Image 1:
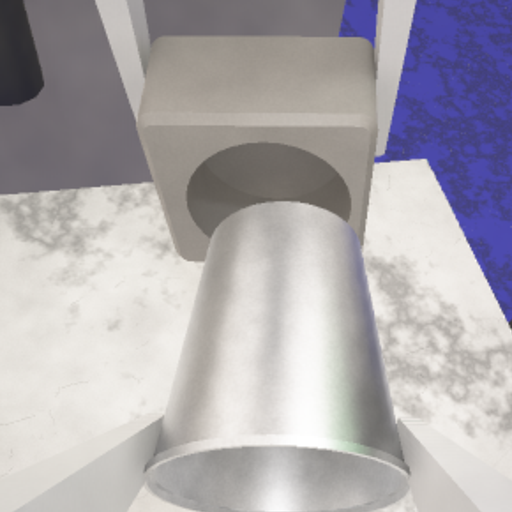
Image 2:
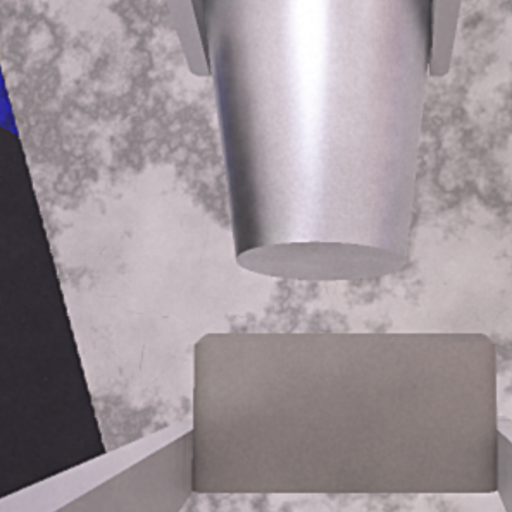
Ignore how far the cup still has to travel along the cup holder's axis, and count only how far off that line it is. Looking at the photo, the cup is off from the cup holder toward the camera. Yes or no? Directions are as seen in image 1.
Yes

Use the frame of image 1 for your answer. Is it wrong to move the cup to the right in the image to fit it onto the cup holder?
Yes
